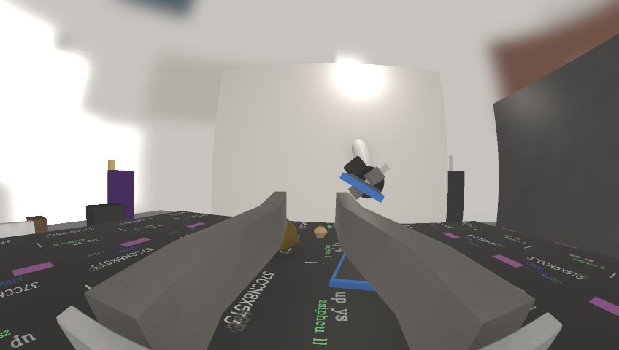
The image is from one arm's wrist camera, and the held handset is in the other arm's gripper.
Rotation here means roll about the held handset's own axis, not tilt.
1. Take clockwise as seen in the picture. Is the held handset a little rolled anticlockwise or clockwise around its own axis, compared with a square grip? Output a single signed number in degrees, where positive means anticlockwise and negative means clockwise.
+22
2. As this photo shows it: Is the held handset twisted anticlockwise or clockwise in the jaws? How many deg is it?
Anticlockwise, 22°
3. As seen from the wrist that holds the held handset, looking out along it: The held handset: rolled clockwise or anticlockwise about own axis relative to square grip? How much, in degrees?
Clockwise, 22°
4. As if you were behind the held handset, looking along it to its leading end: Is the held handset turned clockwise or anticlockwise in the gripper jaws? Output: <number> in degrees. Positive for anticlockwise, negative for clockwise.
-22
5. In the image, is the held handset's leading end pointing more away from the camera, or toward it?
Toward
